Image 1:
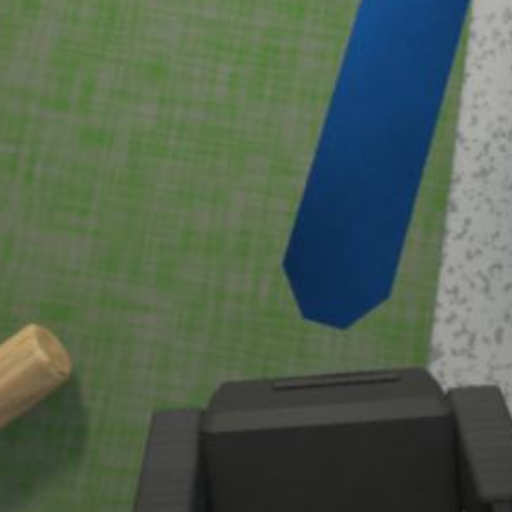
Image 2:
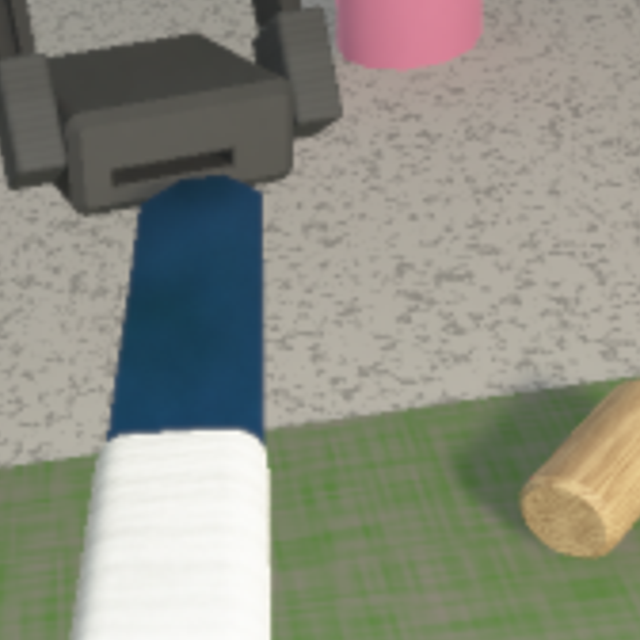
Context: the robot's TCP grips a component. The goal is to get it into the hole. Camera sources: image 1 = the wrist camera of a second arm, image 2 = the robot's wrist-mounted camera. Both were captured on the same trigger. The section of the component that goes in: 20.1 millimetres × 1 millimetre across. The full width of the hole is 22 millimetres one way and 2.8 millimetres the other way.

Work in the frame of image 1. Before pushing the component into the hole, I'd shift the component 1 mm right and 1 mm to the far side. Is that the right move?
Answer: No. Tilt the component's back end 21° left and 11° to the near side, pivoting on its leading end. Turn it 6° clockwise, as seen from its back end. Then make that move, and guide it straight in.
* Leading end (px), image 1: (323, 324)
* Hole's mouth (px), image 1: (336, 382)
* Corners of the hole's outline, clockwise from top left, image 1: (275, 383), (396, 374), (398, 380), (275, 389)
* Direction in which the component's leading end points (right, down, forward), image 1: [-0.29, 0.95, -0.14]
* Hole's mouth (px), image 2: (173, 168)
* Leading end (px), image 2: (202, 177)
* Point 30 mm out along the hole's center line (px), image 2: (235, 221)
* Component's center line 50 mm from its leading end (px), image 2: (190, 352)
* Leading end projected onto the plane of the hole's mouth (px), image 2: (181, 160)
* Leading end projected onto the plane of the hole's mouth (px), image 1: (328, 385)
